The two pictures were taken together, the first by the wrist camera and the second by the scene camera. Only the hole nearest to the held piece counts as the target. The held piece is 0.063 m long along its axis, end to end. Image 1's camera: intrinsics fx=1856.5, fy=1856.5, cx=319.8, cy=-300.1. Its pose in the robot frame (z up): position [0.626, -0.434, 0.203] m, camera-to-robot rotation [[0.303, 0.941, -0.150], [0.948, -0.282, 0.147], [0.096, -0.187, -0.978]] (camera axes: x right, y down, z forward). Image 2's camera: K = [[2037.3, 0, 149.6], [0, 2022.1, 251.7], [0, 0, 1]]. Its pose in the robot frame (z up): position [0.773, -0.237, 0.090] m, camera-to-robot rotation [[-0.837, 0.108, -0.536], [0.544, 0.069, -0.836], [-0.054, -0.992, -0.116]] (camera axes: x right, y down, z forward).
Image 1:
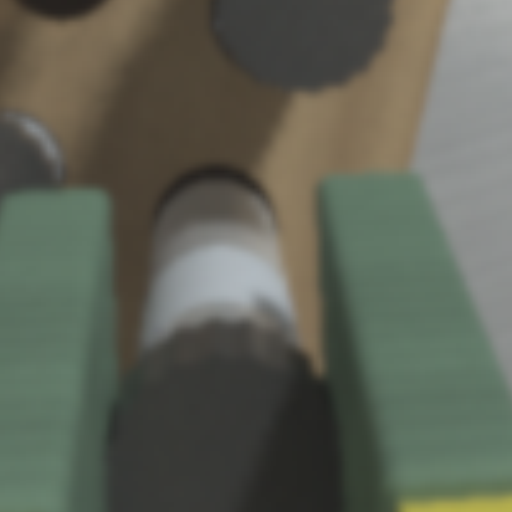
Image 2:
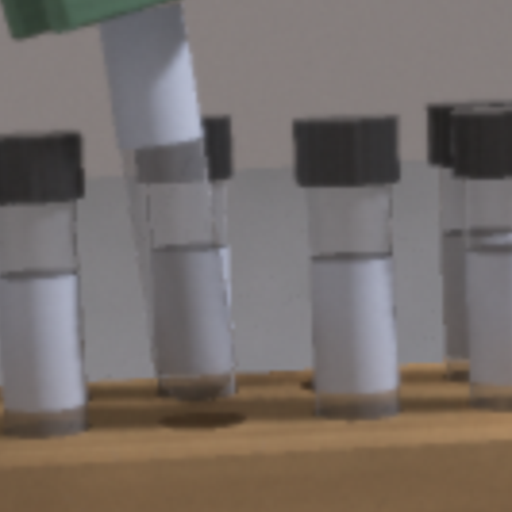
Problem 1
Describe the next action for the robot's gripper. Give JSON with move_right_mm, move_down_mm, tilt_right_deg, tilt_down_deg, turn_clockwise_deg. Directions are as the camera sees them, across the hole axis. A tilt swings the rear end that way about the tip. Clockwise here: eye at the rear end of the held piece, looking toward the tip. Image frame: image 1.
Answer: {"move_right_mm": 0.1, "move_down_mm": 0.0, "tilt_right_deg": 2, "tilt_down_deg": -6, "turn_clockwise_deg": 0}
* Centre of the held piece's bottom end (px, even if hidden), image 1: [214, 231]
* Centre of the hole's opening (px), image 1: [215, 228]
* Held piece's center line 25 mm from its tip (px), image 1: [217, 302]
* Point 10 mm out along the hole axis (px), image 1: [220, 240]
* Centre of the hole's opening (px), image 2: [202, 420]
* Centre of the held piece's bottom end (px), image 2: [200, 399]
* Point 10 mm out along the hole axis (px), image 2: [198, 337]
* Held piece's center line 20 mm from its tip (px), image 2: [174, 233]
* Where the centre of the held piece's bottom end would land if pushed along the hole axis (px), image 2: [201, 420]
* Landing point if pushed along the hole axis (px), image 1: [213, 229]
